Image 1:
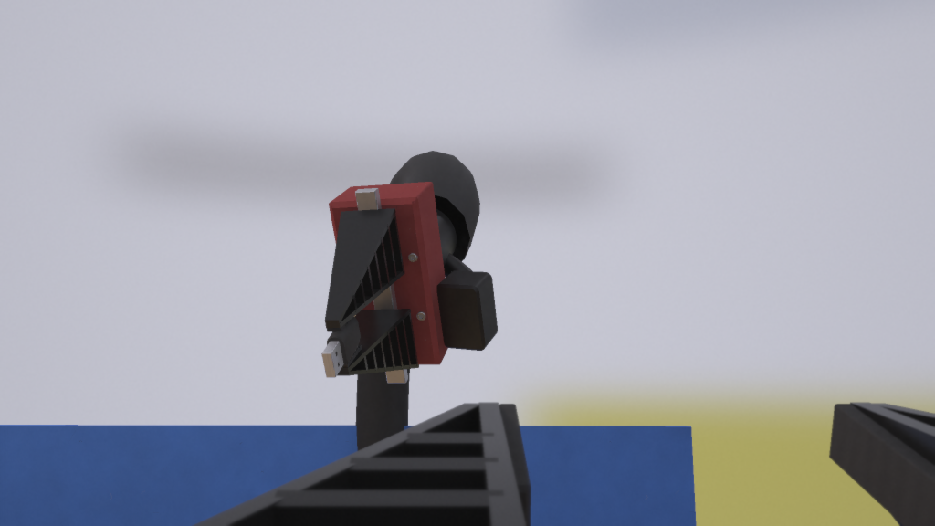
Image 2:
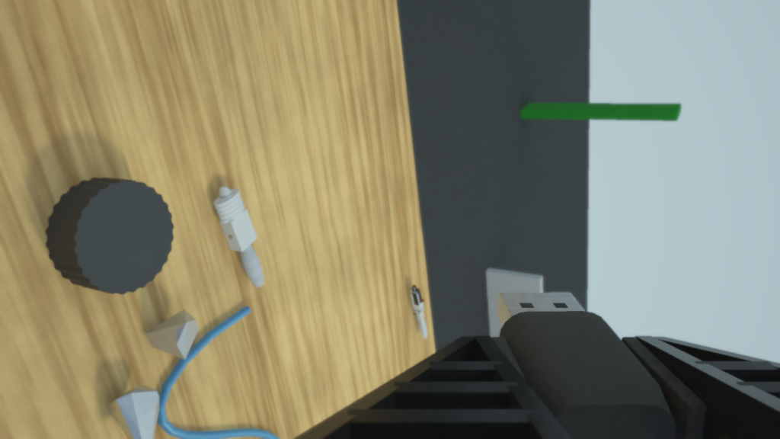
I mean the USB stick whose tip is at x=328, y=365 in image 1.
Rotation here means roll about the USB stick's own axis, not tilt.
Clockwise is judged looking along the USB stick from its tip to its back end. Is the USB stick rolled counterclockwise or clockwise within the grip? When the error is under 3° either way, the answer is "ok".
ok
